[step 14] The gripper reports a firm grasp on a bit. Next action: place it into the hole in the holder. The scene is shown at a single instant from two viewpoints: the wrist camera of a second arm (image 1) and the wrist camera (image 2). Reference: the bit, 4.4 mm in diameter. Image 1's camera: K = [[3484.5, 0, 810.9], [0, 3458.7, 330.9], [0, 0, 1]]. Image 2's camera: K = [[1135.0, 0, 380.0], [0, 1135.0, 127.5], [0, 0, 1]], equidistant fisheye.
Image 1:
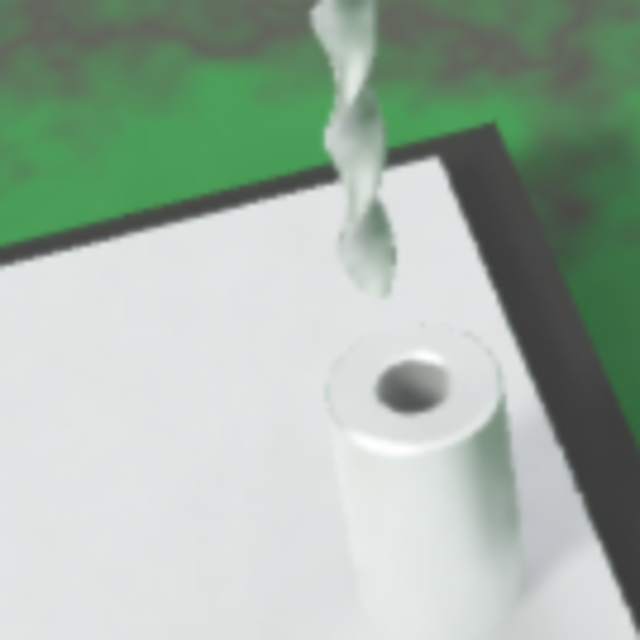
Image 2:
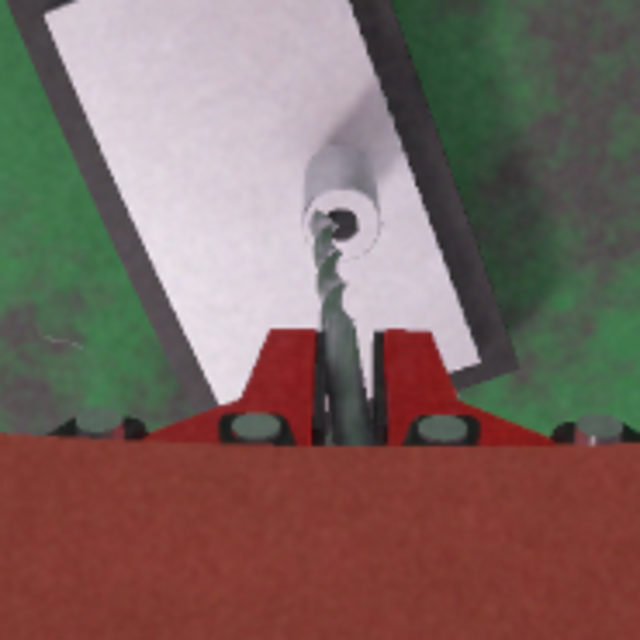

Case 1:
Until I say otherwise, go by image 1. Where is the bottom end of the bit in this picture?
[367, 281]
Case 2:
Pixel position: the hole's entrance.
[413, 383]
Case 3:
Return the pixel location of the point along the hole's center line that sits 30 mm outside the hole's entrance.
[367, 83]
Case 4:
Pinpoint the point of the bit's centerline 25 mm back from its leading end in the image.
[345, 23]
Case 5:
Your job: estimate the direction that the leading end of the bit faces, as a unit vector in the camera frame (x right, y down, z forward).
[-0.03, 0.70, 0.72]
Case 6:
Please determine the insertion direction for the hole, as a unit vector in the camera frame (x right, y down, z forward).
[0.02, 0.69, 0.72]
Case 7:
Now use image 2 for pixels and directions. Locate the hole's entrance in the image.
[341, 225]
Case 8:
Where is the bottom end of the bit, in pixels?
[323, 219]
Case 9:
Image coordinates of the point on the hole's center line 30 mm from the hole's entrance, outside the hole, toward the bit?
[344, 305]
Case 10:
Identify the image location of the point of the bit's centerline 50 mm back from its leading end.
[344, 374]
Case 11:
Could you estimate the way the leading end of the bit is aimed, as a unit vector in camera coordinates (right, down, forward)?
[-0.10, -0.29, 0.95]
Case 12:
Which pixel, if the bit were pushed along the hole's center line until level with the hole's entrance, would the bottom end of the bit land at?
[323, 203]
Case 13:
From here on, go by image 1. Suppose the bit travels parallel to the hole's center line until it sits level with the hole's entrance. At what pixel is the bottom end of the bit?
[378, 346]
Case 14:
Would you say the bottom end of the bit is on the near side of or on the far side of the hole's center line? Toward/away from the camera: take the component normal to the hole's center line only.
Far side
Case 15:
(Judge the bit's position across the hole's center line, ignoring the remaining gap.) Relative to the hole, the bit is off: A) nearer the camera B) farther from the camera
B
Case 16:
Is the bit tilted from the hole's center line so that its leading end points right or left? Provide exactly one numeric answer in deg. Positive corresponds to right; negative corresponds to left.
-3
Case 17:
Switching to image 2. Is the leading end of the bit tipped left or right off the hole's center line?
Left
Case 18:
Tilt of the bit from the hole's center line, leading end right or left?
Left
